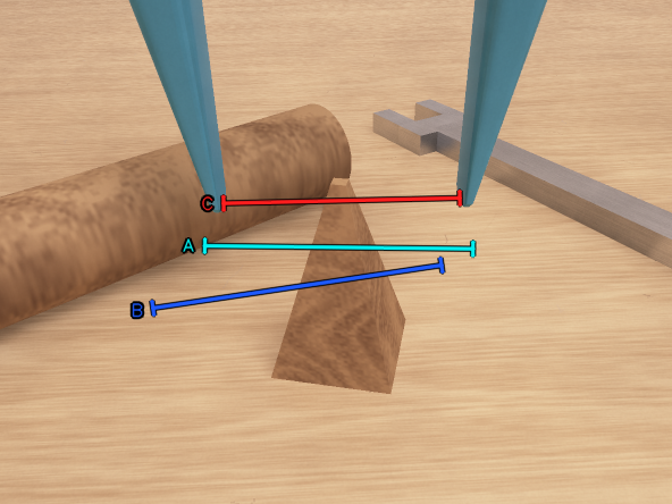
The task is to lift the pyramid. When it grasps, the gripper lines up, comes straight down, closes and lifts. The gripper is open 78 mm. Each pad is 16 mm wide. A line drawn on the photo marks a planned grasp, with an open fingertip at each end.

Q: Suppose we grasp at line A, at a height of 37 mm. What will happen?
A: It's held firmly, and lifts cleanly.
